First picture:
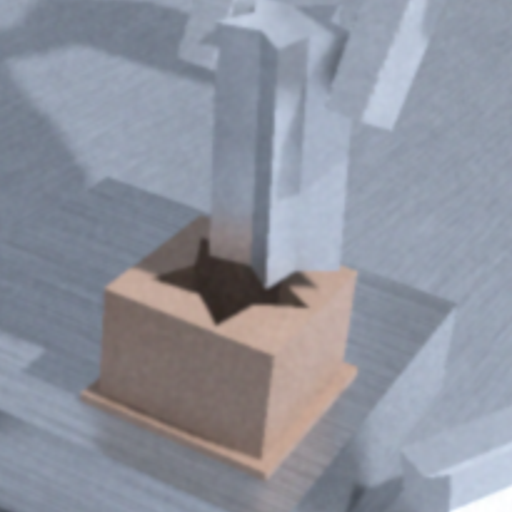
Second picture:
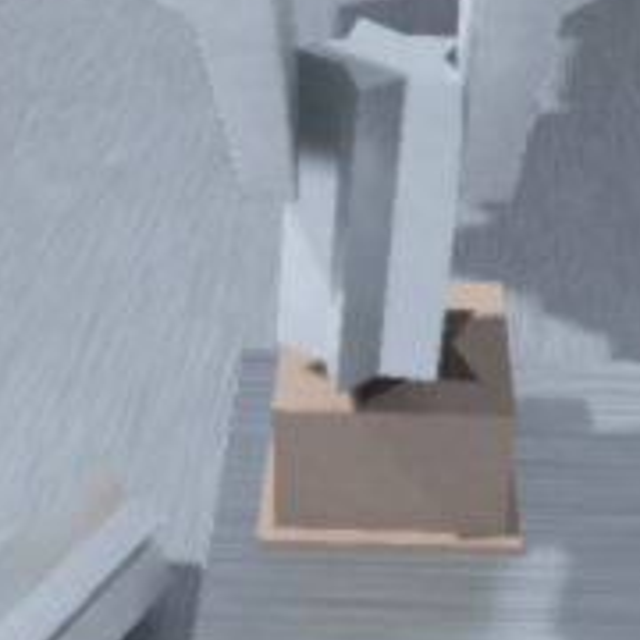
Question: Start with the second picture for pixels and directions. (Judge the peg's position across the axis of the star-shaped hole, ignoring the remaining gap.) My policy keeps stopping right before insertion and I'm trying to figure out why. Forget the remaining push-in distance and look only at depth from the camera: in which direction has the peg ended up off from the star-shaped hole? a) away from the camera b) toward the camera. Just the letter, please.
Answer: b

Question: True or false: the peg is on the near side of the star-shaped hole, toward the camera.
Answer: True

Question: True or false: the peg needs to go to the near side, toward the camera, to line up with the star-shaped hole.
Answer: False

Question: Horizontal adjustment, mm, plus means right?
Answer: 4.0 mm

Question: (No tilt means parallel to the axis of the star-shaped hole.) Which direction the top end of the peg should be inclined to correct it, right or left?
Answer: It should be inclined to the left.

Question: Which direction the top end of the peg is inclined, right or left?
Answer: It is inclined to the right.

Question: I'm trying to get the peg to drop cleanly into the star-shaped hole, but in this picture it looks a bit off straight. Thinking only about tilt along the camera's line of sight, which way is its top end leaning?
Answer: Away from the camera

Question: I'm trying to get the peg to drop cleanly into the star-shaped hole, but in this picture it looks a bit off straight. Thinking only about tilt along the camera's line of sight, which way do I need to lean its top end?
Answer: Toward the camera
